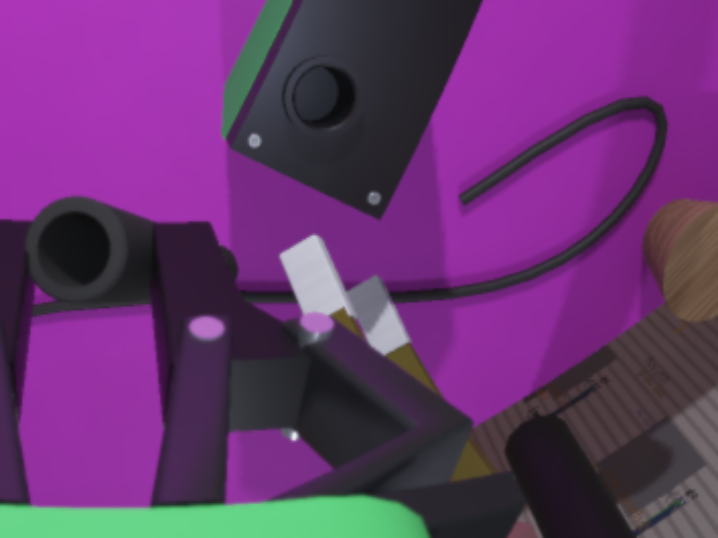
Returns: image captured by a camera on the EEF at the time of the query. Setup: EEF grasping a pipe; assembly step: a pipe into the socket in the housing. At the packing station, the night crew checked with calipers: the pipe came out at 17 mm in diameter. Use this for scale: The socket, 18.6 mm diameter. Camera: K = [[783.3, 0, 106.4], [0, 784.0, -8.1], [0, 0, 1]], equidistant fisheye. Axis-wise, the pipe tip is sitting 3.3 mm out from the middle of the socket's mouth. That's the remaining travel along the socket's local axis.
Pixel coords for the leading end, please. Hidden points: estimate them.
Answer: [210, 270]
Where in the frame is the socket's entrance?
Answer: [325, 97]
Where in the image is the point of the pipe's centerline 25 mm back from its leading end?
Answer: [193, 268]
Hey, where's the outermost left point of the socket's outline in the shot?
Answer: [295, 98]
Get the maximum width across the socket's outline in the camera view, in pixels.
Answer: 62
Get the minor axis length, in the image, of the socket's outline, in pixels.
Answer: 60
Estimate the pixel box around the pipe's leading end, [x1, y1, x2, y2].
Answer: [182, 242, 237, 298]
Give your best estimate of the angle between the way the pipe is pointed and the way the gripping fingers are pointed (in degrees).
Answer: 41
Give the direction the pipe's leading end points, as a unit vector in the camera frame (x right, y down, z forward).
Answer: [0.30, 0.36, 0.88]
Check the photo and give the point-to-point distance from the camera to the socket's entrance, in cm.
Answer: 23.8 cm
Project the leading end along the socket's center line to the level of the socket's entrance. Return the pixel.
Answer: [209, 267]
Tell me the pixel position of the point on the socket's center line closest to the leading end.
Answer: [327, 98]
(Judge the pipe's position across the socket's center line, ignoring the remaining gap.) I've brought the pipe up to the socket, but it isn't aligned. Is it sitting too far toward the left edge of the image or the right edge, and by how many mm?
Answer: The left edge, 34 mm
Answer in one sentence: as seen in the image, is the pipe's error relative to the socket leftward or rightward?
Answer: Its error is leftward.
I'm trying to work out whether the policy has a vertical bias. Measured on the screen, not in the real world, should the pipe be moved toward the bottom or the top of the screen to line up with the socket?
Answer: Top
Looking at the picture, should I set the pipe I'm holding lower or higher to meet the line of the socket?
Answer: higher
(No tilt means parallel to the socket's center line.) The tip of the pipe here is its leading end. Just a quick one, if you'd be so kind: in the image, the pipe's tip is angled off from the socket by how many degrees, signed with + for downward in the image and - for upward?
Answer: +17°
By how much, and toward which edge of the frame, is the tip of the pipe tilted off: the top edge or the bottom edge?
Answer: 17° toward the bottom edge
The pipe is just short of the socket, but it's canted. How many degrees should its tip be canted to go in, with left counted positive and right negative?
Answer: +12°
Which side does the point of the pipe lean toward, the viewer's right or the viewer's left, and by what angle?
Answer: The viewer's right, 12°
